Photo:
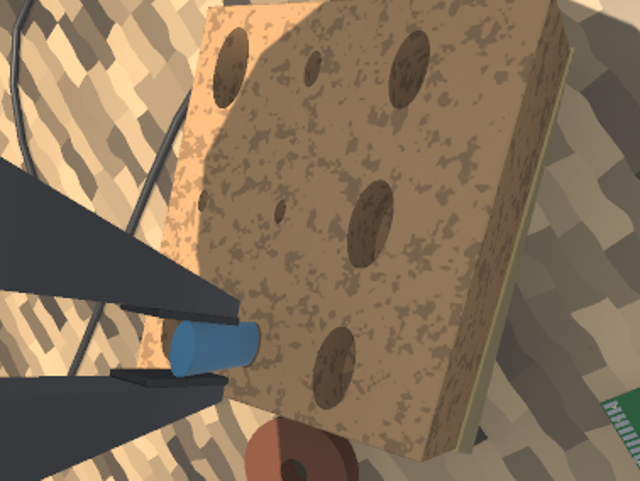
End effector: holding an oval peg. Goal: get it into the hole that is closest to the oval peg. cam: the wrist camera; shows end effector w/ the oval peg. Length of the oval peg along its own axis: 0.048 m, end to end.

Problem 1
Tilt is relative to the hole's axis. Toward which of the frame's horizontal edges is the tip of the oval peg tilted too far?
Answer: Toward the top edge
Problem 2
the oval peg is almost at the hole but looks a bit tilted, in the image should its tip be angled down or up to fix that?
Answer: its tip should be angled down.
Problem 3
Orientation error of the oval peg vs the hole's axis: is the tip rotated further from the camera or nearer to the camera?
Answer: further
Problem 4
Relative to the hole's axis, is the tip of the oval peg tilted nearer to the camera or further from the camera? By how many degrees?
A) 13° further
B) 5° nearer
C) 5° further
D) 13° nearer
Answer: A
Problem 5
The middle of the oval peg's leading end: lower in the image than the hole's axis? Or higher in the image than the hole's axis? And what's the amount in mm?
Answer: higher, 0.4 mm
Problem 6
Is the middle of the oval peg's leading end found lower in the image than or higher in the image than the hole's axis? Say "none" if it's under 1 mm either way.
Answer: none
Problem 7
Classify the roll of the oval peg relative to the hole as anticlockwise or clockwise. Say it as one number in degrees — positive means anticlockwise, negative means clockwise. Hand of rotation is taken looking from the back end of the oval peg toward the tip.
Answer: 2
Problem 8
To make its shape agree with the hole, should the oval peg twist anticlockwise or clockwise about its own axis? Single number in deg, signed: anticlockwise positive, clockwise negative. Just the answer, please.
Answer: -2
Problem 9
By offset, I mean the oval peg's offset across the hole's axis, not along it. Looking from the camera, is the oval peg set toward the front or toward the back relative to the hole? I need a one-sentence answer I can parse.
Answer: It is set toward the front.
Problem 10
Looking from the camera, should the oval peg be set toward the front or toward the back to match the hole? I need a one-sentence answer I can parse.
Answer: It should be set toward the back.
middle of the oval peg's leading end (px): [248, 343]
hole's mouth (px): [249, 345]
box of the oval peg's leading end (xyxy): [238, 321, 258, 365]
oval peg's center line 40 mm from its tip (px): [196, 347]
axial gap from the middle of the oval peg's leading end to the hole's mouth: 5.9 mm
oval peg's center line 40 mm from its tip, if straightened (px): [163, 338]
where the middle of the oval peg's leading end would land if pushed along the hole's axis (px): [258, 344]
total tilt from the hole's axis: 13°
